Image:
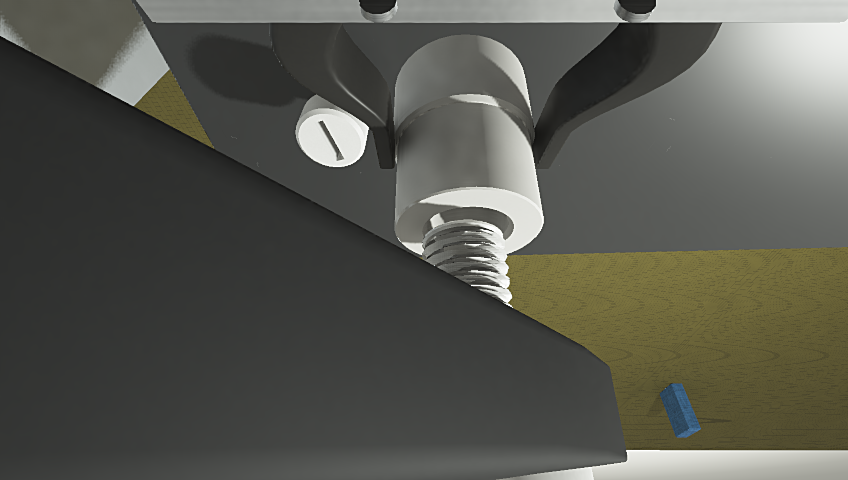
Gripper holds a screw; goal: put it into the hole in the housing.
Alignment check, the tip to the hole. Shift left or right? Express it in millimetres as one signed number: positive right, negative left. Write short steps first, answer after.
Tip at [462, 238], hole at [467, 231]
Gap along the axis ≈ 3.2 mm
Pushed straight in, it lands at [461, 227]
Its miss has a component of 5.7 px left
Scale that way ≈ 4.06 px/mm
Offset = 5.7 / 4.06 = 1.4 mm
So: 1.4
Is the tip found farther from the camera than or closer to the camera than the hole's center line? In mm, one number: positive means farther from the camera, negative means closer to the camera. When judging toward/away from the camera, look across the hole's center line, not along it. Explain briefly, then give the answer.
Tip at [462, 238], hole at [467, 231]
Gap along the axis ≈ 3.2 mm
Pushed straight in, it lands at [461, 227]
Its miss has a component of 4.4 px closer to the camera
Scale that way ≈ 1.98 px/mm
Offset = 4.4 / 1.98 = 2.2 mm
So: -2.2
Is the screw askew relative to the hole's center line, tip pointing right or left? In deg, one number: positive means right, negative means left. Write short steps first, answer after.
Tip at [462, 238]
10 mm back along its center line: [465, 277]
If it were straight, that would be at [464, 277]
The difference has a component of 1.1 px right
At about 4.38 px/mm, that's 1.1 / 4.38 = 0.3 mm
Its tail end leans asin(0.3 / 10) = 2° that way, so its tip points left
So: -2
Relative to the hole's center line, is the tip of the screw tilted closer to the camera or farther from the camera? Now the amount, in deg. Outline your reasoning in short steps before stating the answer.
Tip at [462, 238]
10 mm back along its center line: [465, 277]
If it were straight, that would be at [464, 277]
The difference has a component of 0.1 px farther from the camera
At about 1.66 px/mm, that's 0.1 / 1.66 = 0.1 mm
Its tail end leans asin(0.1 / 10) = 1° that way, so its tip points closer to the camera
So: Closer, 1°
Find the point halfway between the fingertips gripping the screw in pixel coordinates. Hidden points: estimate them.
[503, 416]
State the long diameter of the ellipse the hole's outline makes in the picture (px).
81 px
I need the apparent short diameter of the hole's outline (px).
39 px
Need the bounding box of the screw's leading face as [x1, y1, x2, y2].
[425, 219, 500, 255]
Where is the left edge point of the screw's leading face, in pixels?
[425, 241]
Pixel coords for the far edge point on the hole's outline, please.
[468, 249]
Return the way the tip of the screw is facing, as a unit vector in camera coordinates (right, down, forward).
[-0.02, -0.88, 0.47]
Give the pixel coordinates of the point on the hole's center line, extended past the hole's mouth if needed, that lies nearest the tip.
[468, 242]
